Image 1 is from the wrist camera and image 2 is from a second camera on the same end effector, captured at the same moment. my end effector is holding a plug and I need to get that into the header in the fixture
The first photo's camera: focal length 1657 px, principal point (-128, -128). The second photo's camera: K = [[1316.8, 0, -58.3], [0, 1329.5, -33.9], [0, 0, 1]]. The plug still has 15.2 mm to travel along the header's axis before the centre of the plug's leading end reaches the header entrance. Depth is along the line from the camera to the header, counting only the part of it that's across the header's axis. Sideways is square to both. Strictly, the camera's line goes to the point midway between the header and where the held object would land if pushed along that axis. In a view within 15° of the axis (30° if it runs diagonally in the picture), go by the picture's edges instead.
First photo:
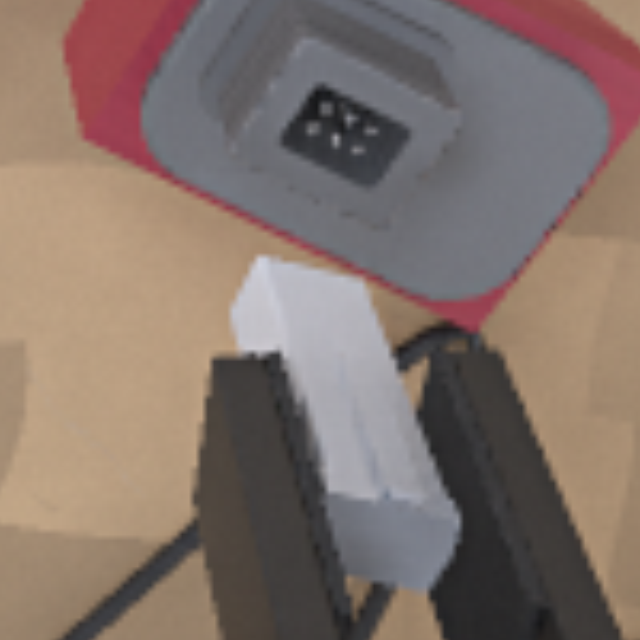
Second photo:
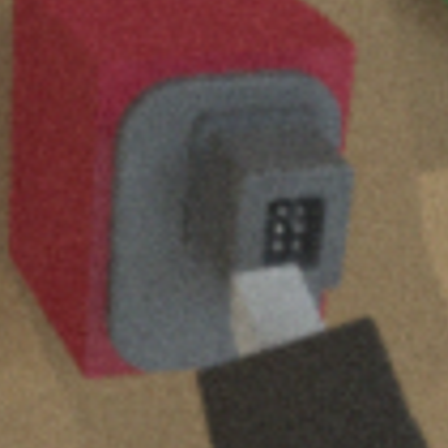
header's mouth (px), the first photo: (345, 137)
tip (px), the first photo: (295, 296)
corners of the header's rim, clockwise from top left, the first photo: (317, 81), (416, 130), (371, 192), (275, 144)
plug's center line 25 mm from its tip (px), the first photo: (370, 520)
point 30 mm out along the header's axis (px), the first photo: (406, 321)
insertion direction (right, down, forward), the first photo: [0.10, -0.34, 0.93]
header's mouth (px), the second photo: (293, 235)
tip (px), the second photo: (264, 301)
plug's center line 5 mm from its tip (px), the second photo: (277, 334)
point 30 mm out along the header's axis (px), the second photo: (408, 391)
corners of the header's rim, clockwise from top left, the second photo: (267, 199), (327, 194), (318, 269), (260, 274)
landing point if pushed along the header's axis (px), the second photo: (218, 229)
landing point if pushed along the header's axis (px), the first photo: (274, 207)
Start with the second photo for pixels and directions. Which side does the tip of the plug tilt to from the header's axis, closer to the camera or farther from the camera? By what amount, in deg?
closer, 5.1°
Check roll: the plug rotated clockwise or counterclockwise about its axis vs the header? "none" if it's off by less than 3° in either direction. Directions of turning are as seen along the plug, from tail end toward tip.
counterclockwise
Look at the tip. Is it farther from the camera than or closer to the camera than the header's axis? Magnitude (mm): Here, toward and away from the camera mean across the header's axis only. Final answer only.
closer, 7.1 mm
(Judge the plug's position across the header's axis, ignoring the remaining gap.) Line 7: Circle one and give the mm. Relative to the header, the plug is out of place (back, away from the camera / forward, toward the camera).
Forward, toward the camera, 7.1 mm
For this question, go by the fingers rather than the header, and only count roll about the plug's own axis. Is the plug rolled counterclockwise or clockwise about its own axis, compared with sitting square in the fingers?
clockwise
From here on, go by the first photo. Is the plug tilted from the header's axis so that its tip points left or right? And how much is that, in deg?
left, 3.4°
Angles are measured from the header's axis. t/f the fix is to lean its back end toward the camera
true
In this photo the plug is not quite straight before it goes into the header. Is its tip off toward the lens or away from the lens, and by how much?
Toward the lens, 9.0°
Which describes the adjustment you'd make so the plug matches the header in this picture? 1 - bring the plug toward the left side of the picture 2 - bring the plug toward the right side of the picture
2
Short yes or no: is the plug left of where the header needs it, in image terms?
Yes
